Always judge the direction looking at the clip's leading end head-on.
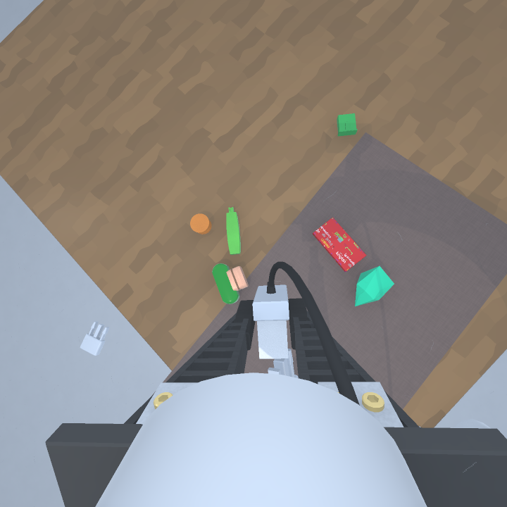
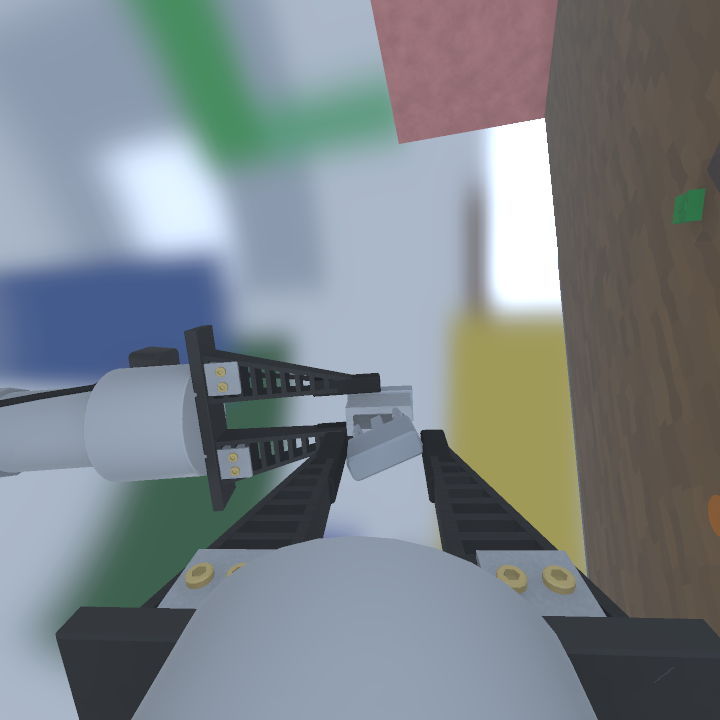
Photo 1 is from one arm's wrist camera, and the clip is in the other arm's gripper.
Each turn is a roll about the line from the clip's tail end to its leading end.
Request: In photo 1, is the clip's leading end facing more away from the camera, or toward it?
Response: toward

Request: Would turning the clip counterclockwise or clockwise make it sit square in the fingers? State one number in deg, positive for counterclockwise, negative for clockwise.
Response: 21.1

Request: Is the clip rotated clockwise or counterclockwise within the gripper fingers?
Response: clockwise
